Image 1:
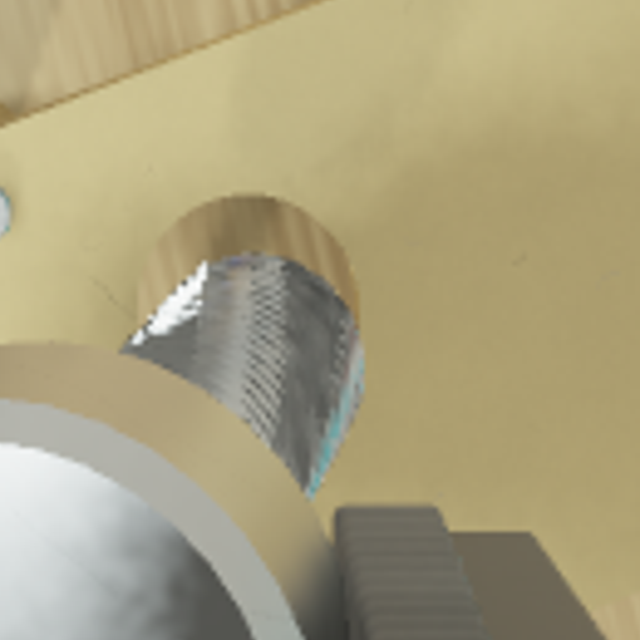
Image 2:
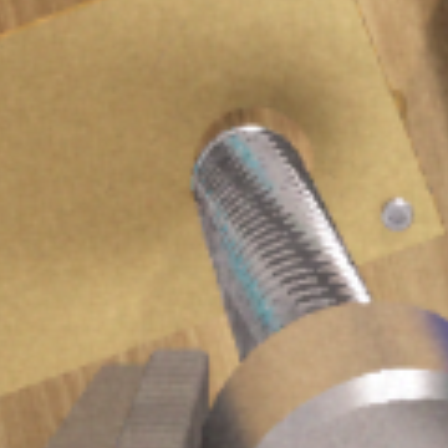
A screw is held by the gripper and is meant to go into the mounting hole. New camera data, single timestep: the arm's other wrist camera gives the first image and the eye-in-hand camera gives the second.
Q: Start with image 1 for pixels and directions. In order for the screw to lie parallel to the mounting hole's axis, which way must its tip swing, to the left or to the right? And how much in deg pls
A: left, 13°
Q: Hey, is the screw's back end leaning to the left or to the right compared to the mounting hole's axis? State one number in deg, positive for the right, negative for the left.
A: -13
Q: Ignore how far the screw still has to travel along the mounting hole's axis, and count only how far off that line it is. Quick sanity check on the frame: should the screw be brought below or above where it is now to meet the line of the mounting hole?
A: Above
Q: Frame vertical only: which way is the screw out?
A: Toward the bottom
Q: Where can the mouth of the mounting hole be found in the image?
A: (248, 308)
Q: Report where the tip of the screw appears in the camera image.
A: (261, 358)
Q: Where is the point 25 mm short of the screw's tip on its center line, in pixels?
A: (205, 440)
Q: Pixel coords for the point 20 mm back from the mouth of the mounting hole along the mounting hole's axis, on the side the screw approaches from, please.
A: (271, 366)
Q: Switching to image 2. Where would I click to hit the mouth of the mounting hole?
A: (254, 164)
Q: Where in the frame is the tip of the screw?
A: (247, 177)
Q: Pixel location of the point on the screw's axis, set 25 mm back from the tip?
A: (277, 255)
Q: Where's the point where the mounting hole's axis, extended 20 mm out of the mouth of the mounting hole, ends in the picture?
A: (242, 221)
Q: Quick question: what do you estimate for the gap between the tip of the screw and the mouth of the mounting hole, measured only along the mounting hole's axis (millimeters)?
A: 9.4 mm
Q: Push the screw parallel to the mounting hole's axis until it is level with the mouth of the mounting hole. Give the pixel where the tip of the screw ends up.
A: (252, 152)
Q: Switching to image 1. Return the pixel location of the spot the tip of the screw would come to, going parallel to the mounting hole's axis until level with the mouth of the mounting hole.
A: (251, 331)
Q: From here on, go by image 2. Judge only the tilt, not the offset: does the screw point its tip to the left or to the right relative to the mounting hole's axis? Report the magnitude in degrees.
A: left, 13°
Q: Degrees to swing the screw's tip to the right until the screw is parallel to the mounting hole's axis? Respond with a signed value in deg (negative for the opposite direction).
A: +13
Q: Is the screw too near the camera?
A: Yes
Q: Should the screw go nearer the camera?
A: No
